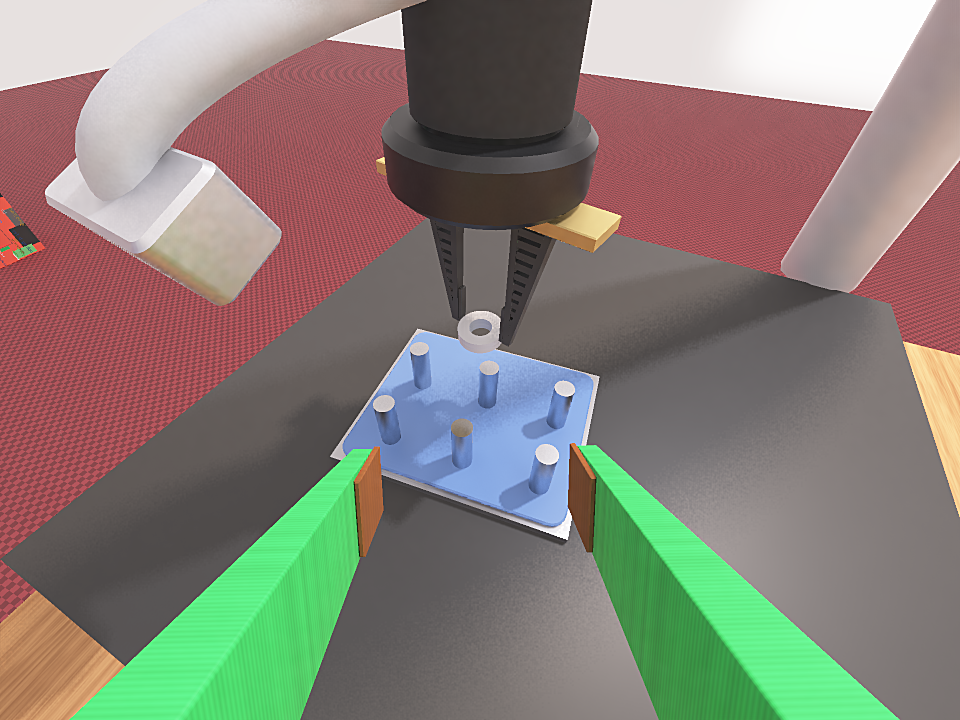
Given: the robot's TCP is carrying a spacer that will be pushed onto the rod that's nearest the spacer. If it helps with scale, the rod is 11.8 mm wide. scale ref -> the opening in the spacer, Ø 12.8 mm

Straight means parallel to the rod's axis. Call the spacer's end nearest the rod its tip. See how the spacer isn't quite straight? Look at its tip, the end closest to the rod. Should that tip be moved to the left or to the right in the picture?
Left
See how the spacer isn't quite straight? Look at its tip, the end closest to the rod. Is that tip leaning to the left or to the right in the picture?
Right
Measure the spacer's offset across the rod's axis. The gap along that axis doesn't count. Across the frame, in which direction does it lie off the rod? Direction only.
left
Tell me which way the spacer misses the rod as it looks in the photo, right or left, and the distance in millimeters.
Left, 5.8 millimeters
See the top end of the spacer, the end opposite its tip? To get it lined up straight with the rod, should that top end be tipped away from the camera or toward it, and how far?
Away from the camera, 5.9 degrees.
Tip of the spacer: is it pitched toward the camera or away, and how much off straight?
Away, 5.9°
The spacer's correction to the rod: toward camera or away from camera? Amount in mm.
Toward camera, 3.7 mm.
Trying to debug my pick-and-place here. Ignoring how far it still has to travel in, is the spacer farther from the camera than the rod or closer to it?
Farther
